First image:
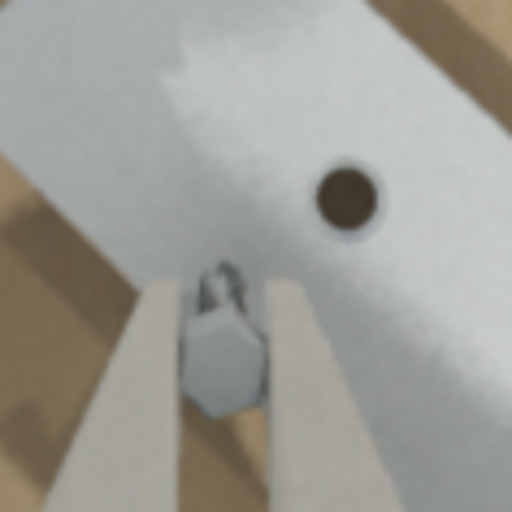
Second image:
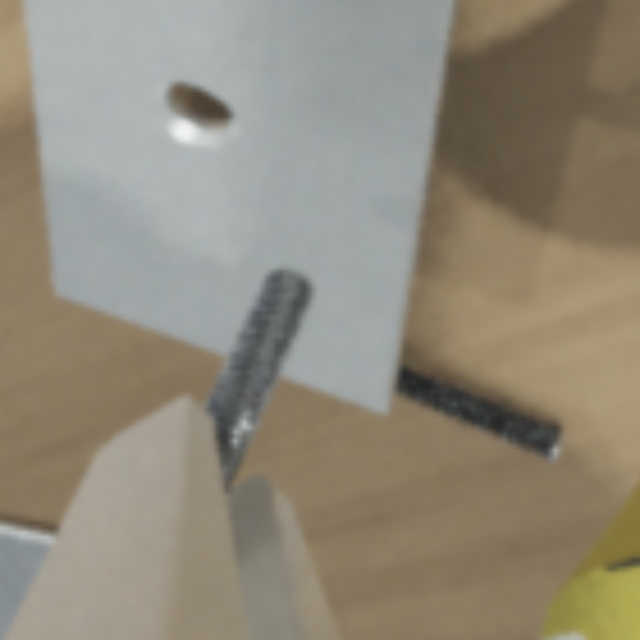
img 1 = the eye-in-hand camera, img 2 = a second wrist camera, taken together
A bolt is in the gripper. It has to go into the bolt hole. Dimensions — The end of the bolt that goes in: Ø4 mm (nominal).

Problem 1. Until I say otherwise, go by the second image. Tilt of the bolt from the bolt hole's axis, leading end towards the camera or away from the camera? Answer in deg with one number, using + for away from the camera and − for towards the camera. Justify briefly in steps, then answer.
Leading end at [291, 283]
10 mm back along its center line: [242, 390]
If it were straight, that would be at [240, 396]
The difference has a component of 5.8 px towards the camera
At about 6.65 px/mm, that's 5.8 / 6.65 = 0.9 mm
Its tail end leans asin(0.9 / 10) = 5° that way, so its leading end points away from the camera
So: 5
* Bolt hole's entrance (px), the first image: [346, 200]
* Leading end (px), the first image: [222, 285]
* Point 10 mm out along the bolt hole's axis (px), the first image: [348, 213]
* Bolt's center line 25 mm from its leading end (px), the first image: [222, 368]
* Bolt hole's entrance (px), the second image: [194, 115]
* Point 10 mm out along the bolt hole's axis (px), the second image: [141, 217]
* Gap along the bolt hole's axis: 8.8 mm
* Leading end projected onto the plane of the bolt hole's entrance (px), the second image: [332, 191]
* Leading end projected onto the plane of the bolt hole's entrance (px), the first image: [228, 269]

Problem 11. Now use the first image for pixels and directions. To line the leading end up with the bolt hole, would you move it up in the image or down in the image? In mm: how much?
Up, 5.8 mm

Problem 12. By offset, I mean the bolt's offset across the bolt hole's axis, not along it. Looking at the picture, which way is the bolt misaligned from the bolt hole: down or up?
Down
